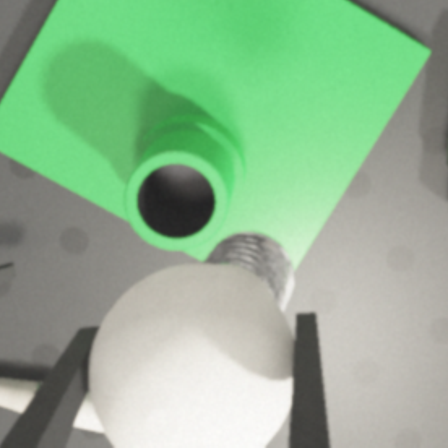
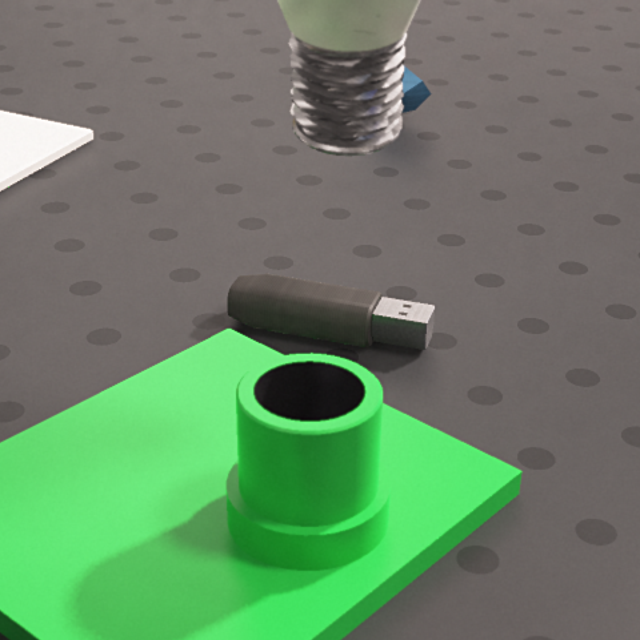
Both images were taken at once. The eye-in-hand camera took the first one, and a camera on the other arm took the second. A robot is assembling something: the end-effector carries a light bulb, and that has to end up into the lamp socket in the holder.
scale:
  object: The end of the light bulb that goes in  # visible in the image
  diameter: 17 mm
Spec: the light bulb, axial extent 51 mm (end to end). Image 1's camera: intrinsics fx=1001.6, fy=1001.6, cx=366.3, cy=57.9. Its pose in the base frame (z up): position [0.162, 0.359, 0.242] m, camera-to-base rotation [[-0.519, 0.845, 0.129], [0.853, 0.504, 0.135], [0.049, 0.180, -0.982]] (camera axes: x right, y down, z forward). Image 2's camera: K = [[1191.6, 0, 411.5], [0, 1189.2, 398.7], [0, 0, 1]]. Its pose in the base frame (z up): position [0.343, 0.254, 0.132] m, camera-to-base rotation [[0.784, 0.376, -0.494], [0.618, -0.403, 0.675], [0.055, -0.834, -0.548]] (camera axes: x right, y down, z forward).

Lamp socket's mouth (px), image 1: [176, 201]
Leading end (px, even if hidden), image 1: [251, 271]
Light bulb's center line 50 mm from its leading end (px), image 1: [165, 418]
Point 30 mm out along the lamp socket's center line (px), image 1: [154, 252]
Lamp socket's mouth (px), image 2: [309, 390]
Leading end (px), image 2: [346, 128]
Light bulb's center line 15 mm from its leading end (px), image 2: [347, 36]
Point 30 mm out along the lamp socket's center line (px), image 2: [311, 212]
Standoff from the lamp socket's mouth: 35.7 mm
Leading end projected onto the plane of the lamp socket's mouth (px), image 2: [341, 332]
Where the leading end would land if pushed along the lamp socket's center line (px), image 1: [261, 208]
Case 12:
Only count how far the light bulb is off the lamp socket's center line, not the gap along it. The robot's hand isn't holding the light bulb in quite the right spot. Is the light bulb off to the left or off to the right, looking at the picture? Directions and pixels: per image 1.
It's off to the right.
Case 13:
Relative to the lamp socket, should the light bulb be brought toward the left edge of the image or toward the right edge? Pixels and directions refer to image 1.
It should be brought toward the left edge.
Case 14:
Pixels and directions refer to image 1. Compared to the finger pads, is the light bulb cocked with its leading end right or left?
Right
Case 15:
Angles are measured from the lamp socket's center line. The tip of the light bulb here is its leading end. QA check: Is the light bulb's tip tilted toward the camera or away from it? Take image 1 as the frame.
The tip is tilted 4° toward the camera.
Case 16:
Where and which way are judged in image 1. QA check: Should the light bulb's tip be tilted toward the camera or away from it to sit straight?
The tip should be tilted 4° away from the camera.
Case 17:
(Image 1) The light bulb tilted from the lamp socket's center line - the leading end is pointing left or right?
Right
